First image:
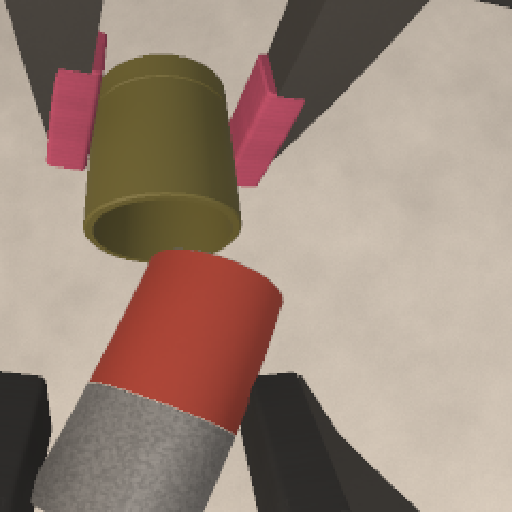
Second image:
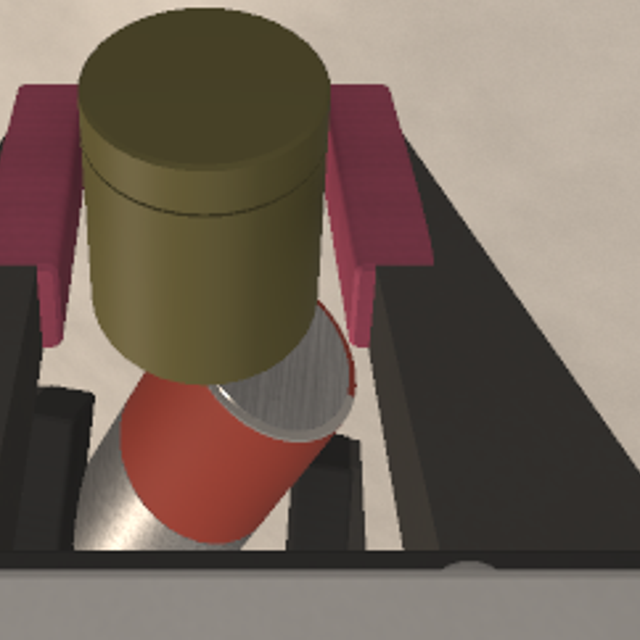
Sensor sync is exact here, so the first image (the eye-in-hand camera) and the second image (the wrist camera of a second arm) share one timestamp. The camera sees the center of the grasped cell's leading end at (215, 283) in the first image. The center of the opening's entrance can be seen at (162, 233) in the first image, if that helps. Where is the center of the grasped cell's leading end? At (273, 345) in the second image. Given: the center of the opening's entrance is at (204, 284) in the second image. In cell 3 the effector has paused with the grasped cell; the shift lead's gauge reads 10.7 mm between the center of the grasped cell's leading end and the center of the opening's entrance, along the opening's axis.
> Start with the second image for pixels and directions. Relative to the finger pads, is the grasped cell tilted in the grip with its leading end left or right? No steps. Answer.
Right

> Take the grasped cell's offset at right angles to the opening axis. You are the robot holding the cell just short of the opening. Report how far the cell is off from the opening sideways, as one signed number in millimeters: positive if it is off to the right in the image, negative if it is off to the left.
+10 mm

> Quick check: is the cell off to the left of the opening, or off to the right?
It's off to the right.

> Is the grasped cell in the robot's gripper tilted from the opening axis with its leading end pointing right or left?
Right

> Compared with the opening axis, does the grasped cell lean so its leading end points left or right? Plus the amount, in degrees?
23° right

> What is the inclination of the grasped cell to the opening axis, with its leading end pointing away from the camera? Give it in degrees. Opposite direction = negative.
-2

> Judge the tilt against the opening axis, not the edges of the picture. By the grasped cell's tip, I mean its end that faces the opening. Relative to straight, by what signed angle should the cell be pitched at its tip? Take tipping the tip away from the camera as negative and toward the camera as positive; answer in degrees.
-2°
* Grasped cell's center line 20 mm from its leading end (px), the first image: (175, 378)
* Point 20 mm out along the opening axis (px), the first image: (164, 330)
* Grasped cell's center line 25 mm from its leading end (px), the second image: (204, 442)
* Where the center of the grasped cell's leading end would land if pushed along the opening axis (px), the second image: (275, 291)
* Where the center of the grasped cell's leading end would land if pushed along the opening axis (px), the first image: (212, 234)
